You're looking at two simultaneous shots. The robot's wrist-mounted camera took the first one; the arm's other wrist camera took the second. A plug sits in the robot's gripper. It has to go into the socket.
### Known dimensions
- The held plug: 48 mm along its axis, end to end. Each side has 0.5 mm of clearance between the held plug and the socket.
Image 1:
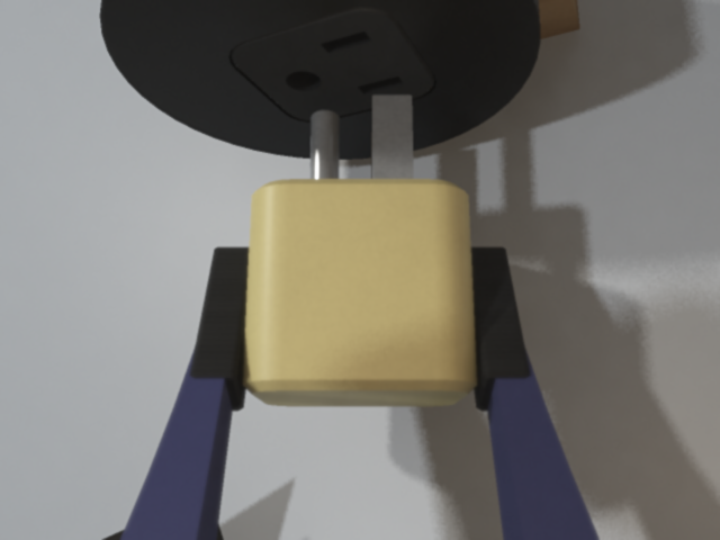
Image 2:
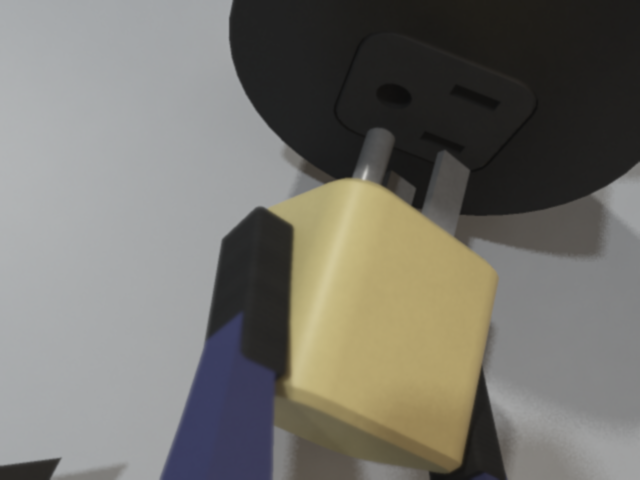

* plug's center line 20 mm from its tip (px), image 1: (359, 226)
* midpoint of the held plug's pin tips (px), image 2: (406, 153)
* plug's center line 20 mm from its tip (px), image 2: (375, 257)
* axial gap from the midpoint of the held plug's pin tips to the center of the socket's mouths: 3 mm
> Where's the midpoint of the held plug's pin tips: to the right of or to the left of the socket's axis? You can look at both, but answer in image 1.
right
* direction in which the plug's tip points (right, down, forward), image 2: [0.30, -0.86, 0.40]
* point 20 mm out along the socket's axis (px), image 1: (332, 187)
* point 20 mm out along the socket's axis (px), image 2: (398, 215)
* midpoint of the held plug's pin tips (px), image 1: (359, 114)
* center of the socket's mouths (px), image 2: (428, 110)
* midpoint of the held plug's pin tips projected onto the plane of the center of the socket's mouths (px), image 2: (410, 140)
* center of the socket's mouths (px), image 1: (335, 72)
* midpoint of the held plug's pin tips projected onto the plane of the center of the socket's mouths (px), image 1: (360, 99)
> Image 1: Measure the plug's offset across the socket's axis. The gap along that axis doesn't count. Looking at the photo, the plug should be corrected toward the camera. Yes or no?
Yes
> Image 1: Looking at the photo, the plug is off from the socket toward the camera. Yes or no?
No
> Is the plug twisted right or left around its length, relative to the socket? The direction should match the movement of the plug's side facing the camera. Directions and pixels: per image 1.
right
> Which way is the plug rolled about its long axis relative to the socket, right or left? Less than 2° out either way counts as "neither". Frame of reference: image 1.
right
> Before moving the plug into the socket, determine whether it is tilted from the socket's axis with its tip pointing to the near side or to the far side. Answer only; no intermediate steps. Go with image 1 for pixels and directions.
near side
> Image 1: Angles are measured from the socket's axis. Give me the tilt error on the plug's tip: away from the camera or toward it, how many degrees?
Toward the camera, 2.0°
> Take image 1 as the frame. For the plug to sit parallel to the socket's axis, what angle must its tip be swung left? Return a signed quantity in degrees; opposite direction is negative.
-0.9
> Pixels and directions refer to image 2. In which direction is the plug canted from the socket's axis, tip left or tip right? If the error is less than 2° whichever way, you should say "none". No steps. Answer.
none
